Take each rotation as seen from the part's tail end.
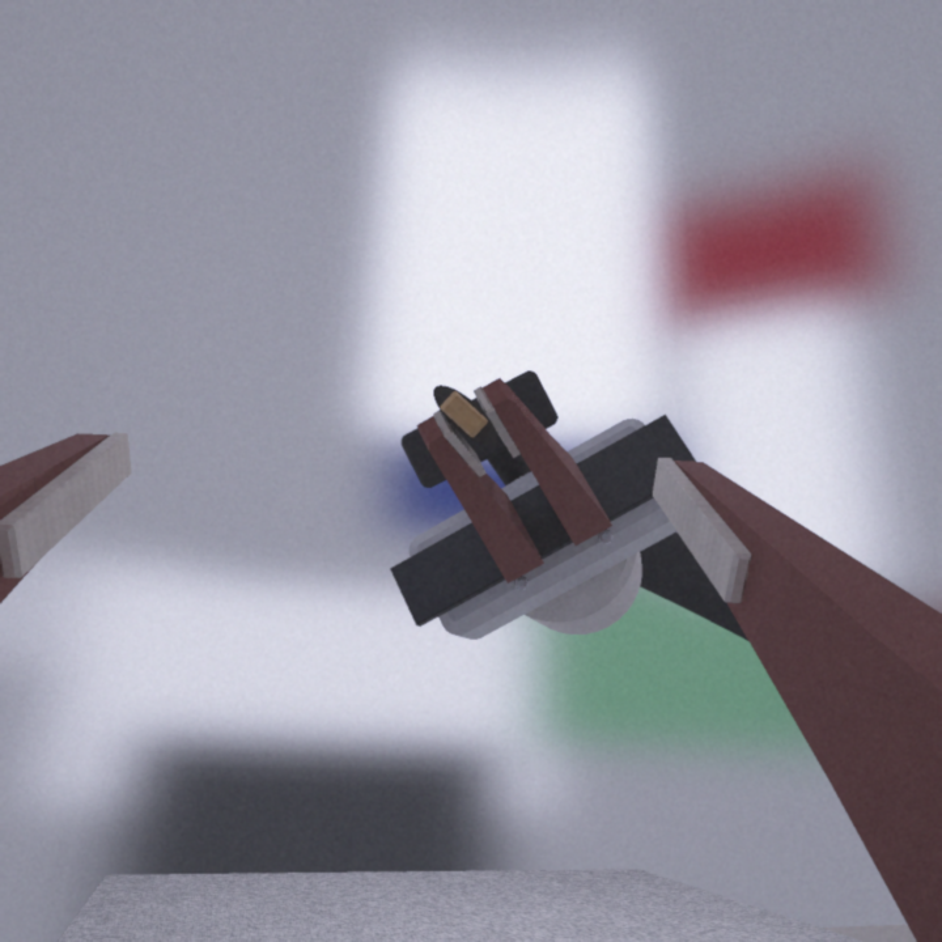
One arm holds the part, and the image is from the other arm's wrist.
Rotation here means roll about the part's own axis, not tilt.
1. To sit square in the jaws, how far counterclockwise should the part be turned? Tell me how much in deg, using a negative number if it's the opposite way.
18
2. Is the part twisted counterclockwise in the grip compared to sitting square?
No
